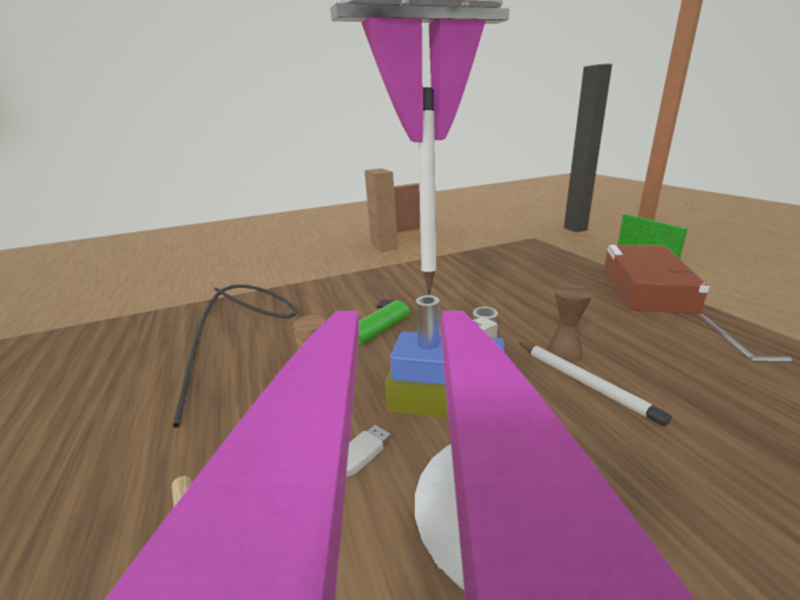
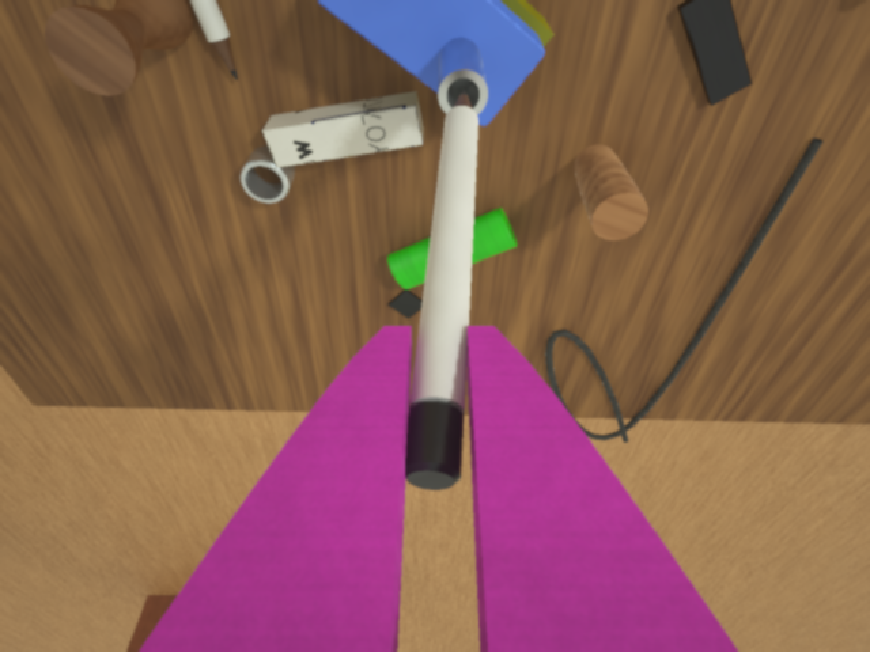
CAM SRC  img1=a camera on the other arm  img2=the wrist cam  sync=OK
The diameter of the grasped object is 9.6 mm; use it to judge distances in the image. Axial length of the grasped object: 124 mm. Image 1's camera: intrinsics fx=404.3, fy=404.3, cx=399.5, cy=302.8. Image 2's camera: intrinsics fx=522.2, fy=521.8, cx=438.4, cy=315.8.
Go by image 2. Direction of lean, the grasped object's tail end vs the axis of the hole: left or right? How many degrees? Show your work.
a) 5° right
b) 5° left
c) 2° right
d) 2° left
Leading end at (464, 91)
50 mm back along its center line: (455, 190)
If it were straight, that would be at (471, 168)
The difference has a component of 18.4 px left
At about 4.12 px/mm, that's 18.4 / 4.12 = 4.5 mm
Its tail end leans asin(4.5 / 50) = 5° that way, so its leading end points right
Final answer: b
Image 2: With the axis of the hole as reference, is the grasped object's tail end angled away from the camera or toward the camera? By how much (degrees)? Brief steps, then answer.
If it were straight, the grasped object would be seen about 20° from end-on
It's seen about 27° from end-on
Its tail end leans 27 - 20 = 7° away from the camera, so its leading end points toward the camera
Final answer: 7° away
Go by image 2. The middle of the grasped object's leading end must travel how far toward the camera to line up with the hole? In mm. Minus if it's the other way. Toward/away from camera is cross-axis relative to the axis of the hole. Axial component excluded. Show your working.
Image 2: leading end at (464, 91), hole at (463, 95)
Image 1: leading end at (429, 295), hole at (427, 300)
Let g be the gap along the axis, d the offset away from image 2's camera, and s the offset to the right in image 2
s ≈ 0.4 mm
In image 2 it looks -1.0 mm out along the axis: 0.34 g + 0.94 d = -1.0
In image 1 it looks 3.4 mm out along the axis: 0.9 g + 0.36 d - 0.24 s = 3.4
Solving: g = 5.0 mm, d = -2.9 mm
Final answer: -2.9
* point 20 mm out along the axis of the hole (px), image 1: (426, 273)
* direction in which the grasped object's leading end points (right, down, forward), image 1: [0.04, 0.95, 0.30]
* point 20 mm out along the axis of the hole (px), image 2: (465, 120)
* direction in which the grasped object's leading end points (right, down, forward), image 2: [0.07, -0.77, 0.64]
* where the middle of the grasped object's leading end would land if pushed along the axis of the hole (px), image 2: (463, 85)
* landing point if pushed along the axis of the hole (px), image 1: (429, 302)
